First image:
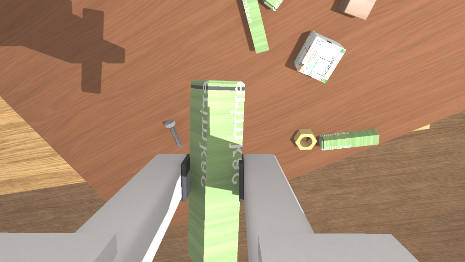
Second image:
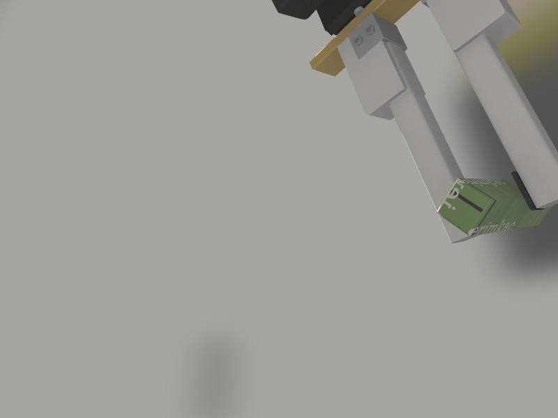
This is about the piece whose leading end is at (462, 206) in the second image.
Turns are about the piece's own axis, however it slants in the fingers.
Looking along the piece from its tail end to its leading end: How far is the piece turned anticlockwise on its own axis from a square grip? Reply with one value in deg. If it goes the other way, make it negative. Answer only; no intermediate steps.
-31

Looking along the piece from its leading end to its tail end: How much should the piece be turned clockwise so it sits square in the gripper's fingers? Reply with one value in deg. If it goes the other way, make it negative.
31
